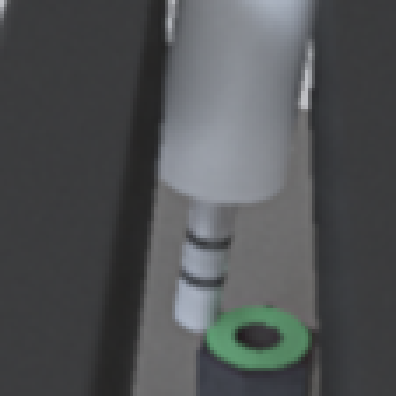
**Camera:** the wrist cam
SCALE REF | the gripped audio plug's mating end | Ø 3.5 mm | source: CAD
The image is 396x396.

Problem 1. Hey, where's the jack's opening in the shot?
[258, 336]
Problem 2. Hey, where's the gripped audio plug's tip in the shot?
[195, 321]
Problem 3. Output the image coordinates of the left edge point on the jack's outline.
[232, 335]
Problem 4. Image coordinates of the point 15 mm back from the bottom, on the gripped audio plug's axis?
[221, 156]
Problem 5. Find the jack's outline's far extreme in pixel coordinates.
[258, 322]
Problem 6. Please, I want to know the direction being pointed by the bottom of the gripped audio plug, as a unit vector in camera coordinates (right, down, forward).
[-0.14, 0.91, 0.39]
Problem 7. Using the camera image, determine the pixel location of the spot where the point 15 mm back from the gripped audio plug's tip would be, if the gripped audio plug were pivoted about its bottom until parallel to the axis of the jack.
[201, 154]
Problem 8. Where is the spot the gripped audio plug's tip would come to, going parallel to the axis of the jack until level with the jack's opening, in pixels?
[195, 334]
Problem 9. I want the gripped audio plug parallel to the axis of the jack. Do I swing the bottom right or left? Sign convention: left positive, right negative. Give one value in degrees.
-6.0
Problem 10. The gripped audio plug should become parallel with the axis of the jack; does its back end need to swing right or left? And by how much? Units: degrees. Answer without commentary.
6.0° left
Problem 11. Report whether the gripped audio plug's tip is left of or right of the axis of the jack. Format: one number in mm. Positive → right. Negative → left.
-4.9
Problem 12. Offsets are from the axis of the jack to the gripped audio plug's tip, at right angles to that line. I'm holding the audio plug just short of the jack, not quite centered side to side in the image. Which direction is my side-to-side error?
Leftward.
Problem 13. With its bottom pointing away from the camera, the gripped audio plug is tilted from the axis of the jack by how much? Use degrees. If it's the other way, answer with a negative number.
0.1
